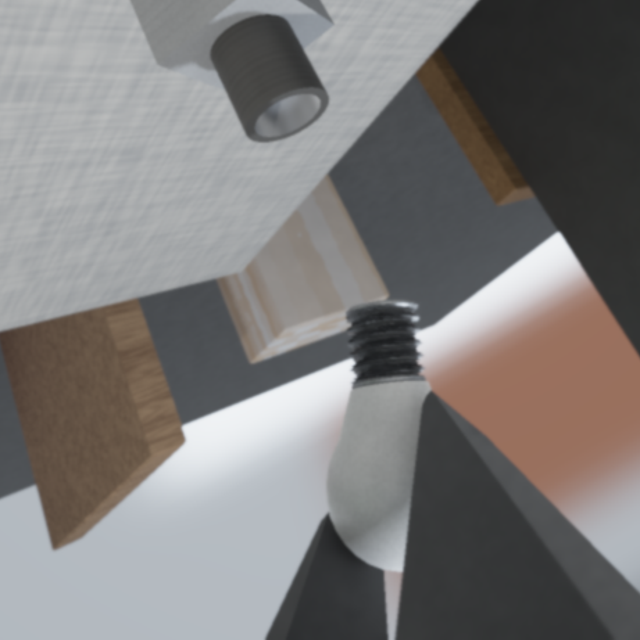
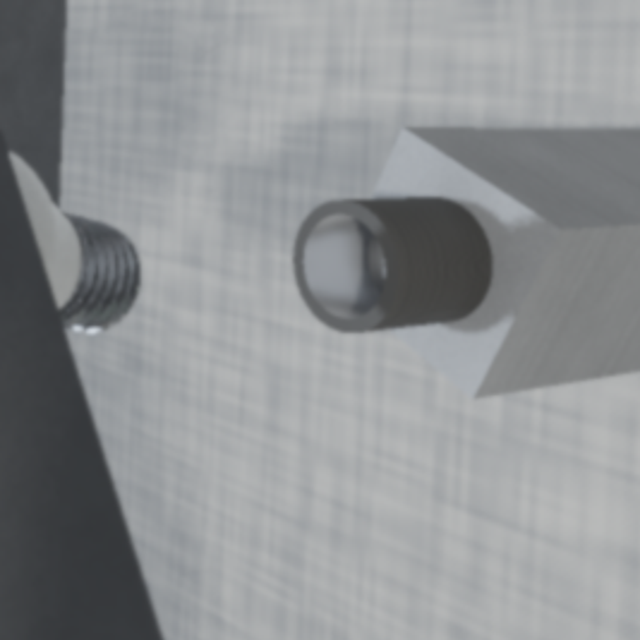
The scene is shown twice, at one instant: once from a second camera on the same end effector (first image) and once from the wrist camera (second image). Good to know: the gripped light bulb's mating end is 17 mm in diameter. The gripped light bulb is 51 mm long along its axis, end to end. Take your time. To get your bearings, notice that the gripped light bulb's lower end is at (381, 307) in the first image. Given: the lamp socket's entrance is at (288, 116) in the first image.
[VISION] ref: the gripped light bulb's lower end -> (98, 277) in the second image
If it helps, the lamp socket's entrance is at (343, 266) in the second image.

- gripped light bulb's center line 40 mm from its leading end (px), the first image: (401, 507)
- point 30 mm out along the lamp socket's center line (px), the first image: (337, 214)
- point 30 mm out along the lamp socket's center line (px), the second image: (215, 276)
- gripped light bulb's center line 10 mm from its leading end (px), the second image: (60, 268)
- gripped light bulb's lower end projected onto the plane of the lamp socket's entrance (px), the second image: (342, 259)
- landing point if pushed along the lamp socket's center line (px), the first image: (286, 118)

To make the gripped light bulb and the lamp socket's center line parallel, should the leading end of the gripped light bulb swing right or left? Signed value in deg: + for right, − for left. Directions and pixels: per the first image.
-21

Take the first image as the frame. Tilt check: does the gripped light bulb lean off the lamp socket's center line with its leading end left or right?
right
